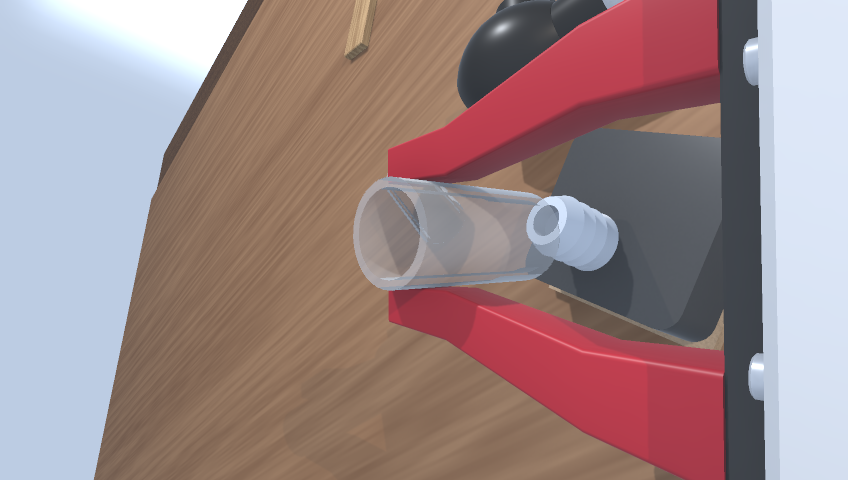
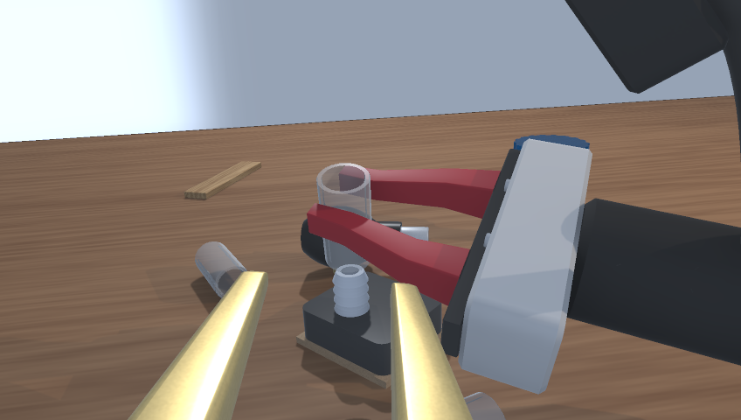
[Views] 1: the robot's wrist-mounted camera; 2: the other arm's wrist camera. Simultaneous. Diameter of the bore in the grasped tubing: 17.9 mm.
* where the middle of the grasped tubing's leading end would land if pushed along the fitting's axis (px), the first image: (553, 250)
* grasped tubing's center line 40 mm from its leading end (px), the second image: (343, 184)
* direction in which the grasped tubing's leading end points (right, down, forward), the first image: [0.72, 0.01, 0.69]
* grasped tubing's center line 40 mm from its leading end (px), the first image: (400, 233)
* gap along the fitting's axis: 12.2 mm
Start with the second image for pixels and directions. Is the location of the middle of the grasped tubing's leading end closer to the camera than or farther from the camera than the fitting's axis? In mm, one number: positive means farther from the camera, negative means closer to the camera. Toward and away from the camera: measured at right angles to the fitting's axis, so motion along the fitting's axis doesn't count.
-9.3
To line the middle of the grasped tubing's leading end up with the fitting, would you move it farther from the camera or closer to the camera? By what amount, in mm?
farther, 9.3 mm
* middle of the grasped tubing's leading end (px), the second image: (349, 256)
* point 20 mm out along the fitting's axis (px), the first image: (493, 195)
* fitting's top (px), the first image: (545, 220)
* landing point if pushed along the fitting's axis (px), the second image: (350, 279)
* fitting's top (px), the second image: (349, 270)
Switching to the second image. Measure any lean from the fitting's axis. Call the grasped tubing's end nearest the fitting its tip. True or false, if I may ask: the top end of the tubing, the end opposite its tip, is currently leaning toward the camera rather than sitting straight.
True
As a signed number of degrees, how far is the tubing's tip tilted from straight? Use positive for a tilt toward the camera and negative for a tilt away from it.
-17.9°
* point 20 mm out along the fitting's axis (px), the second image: (347, 232)
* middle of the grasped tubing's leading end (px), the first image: (521, 236)
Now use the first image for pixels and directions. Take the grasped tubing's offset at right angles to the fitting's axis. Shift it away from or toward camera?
Away
